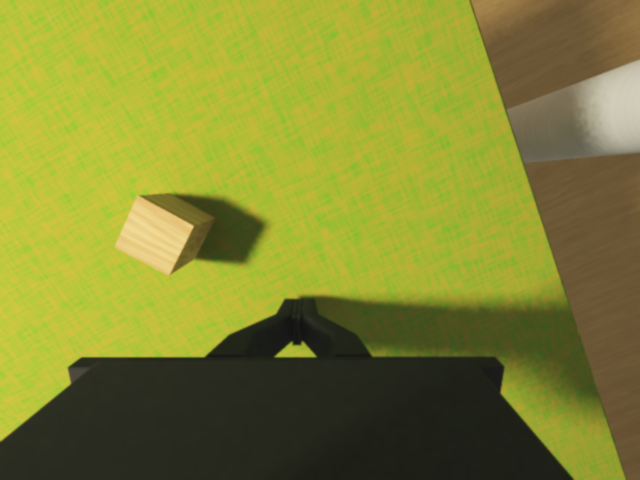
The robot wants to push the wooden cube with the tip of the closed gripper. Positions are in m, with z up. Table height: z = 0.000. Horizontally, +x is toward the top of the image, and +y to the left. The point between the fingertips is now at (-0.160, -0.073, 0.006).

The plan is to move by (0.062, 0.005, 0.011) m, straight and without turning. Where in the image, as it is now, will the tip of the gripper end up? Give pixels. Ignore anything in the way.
(282, 187)

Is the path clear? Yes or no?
Yes
